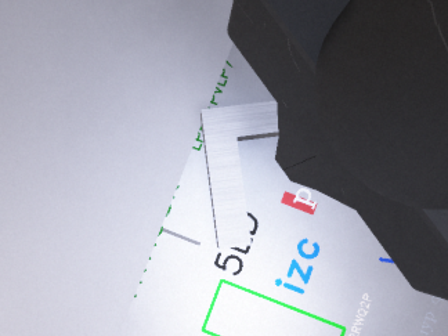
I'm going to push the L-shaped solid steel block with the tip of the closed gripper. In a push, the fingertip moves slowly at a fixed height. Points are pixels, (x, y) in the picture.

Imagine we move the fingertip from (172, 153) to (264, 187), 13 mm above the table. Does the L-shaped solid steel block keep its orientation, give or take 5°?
No.
